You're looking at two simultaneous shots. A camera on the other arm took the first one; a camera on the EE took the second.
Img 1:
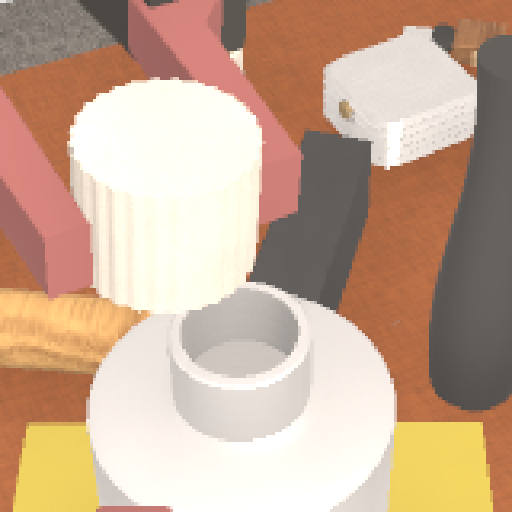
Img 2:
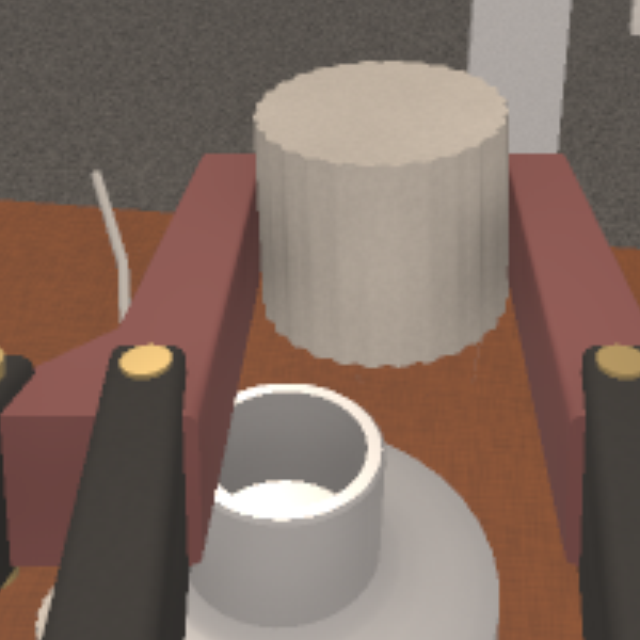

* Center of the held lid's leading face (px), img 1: (166, 249)
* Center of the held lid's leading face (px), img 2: (385, 290)
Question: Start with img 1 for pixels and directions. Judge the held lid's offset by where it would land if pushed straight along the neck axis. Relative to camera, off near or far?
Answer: Near
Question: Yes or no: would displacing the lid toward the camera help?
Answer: No
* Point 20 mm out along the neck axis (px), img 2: (289, 321)
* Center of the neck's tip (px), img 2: (285, 445)
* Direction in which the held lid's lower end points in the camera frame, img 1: [-0.09, 0.75, 0.65]
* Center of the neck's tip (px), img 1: (239, 331)
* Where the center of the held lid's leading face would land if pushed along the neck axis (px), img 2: (376, 462)
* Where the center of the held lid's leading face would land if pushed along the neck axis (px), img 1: (174, 347)
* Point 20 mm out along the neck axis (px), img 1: (236, 260)
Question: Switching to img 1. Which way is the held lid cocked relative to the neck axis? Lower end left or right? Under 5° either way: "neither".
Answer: neither
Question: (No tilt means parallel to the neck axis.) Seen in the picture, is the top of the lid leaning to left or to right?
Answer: right
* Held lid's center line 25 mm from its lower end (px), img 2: (381, 117)
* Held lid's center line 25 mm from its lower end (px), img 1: (166, 142)
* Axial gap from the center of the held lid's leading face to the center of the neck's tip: 27 mm
